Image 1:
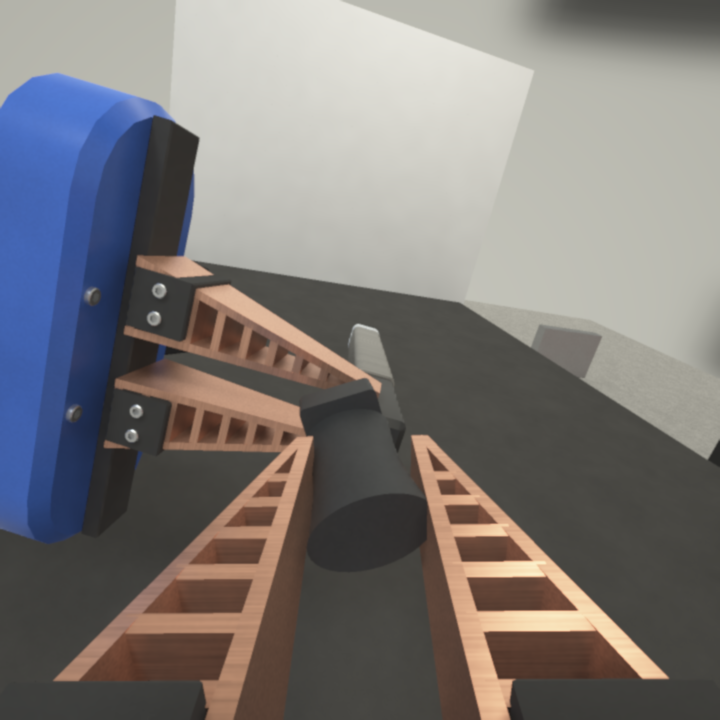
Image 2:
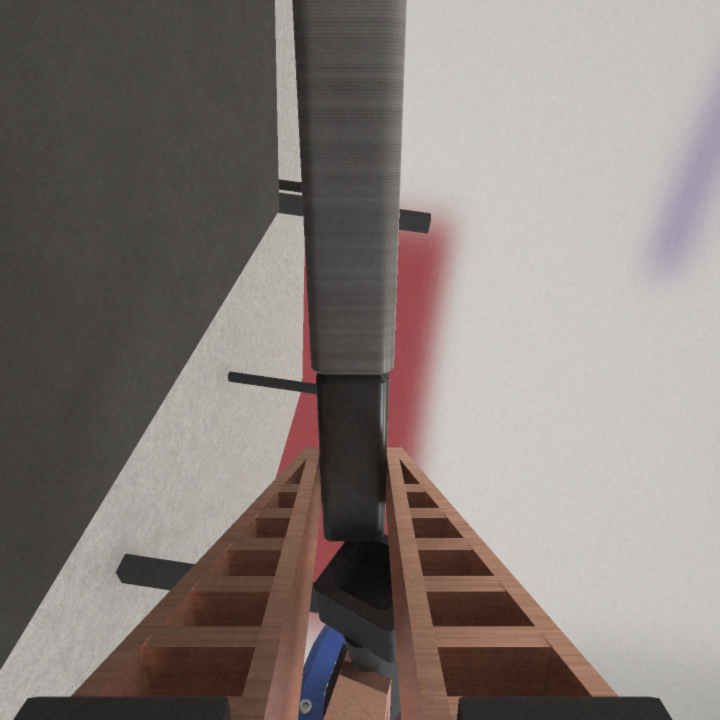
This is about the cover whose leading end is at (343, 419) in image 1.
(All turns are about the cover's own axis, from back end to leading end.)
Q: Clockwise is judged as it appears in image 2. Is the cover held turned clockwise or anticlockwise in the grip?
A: Clockwise

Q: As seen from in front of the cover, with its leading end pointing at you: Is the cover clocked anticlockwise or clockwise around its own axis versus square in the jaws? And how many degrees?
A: 14° clockwise

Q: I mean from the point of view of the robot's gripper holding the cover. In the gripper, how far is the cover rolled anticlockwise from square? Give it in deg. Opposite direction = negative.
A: 14

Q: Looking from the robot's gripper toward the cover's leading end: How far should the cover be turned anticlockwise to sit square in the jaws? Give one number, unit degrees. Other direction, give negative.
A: -14
